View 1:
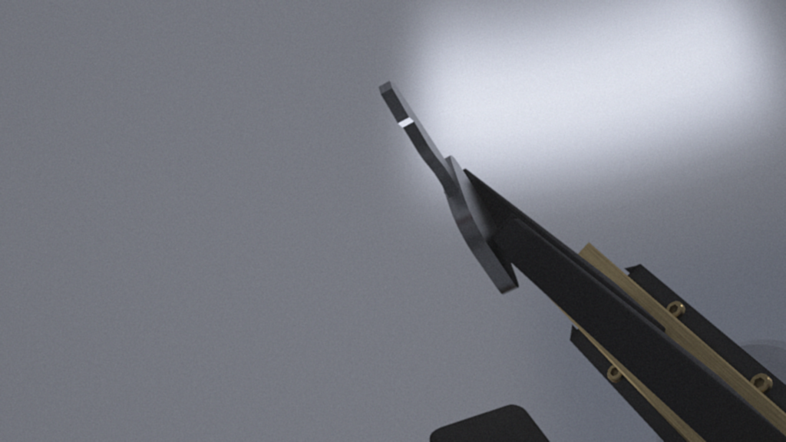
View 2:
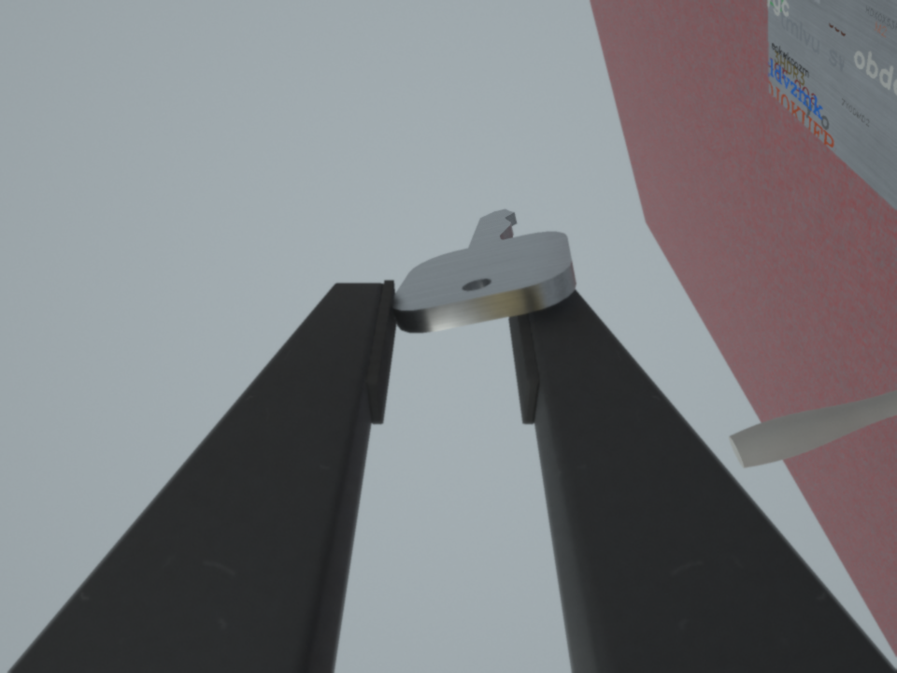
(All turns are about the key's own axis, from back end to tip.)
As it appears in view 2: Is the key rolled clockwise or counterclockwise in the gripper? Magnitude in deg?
16 degrees counterclockwise

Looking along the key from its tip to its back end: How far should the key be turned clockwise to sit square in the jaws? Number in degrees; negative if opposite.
-16

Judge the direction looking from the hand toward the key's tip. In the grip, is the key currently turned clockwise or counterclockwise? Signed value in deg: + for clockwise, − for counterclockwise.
-16
